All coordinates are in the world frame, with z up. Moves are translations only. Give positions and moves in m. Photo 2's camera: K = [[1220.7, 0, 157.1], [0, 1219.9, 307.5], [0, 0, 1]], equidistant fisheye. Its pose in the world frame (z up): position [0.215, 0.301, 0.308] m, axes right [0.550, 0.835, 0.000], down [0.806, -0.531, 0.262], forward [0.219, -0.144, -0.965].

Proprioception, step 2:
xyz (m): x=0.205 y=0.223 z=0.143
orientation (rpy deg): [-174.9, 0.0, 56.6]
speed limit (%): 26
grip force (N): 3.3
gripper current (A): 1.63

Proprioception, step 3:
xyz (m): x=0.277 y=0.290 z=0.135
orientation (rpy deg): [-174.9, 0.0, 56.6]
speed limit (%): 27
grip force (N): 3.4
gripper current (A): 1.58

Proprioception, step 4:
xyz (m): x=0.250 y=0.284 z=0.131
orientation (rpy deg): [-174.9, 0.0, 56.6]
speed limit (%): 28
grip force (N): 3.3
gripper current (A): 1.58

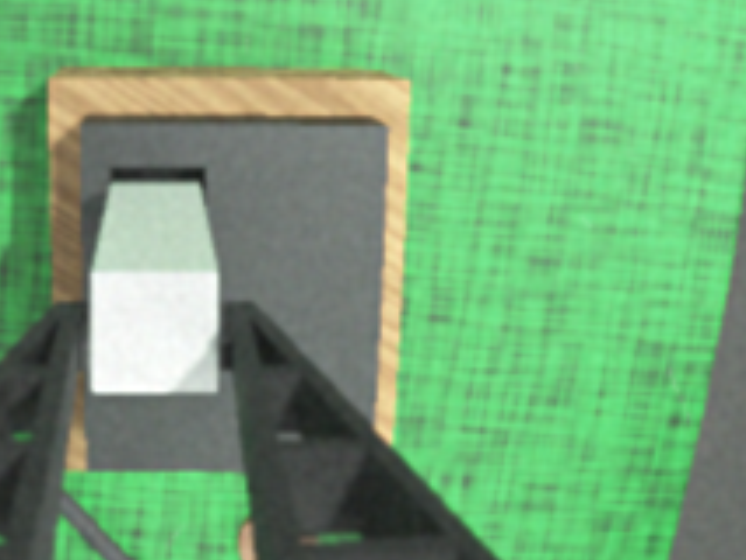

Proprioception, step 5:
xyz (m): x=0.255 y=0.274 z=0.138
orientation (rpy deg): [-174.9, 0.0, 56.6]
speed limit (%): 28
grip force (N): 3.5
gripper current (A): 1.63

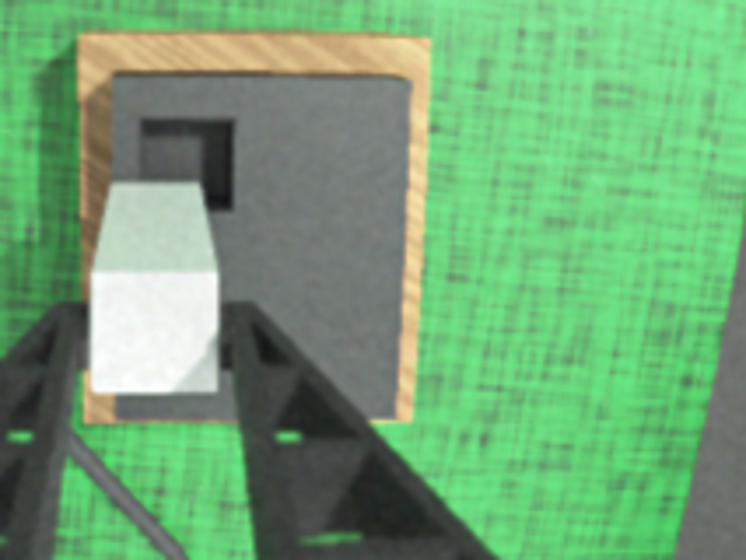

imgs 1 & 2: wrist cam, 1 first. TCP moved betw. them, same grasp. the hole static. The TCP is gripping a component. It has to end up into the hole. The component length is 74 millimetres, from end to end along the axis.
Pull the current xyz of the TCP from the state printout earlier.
x=0.255 y=0.274 z=0.138
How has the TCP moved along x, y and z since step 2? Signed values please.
x=0.050 y=0.051 z=-0.005
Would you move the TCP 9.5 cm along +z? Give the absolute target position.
x=0.255 y=0.274 z=0.233
